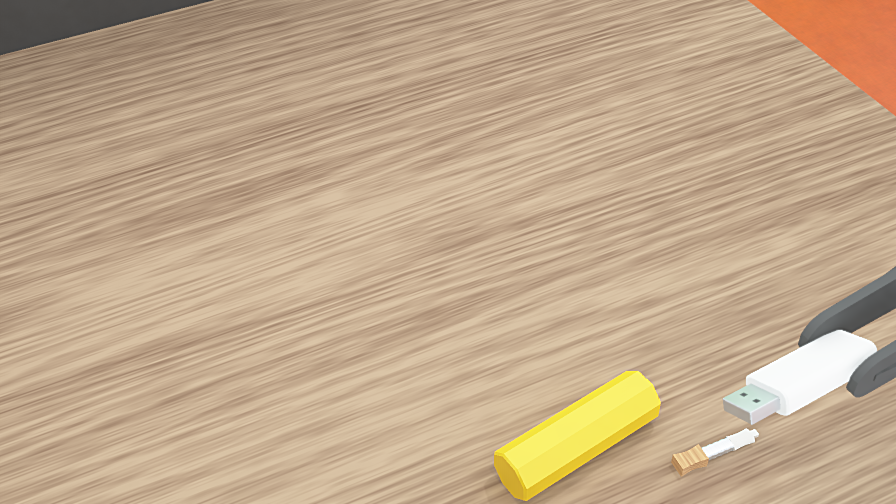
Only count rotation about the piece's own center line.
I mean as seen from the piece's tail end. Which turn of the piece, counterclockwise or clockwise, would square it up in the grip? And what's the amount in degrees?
counterclockwise, 25°

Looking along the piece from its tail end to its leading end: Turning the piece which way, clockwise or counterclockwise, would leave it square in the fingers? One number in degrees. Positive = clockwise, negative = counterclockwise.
-25

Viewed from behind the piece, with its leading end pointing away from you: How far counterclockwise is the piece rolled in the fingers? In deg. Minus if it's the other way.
-25

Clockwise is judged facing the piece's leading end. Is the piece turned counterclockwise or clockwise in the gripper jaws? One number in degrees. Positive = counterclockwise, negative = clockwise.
+25
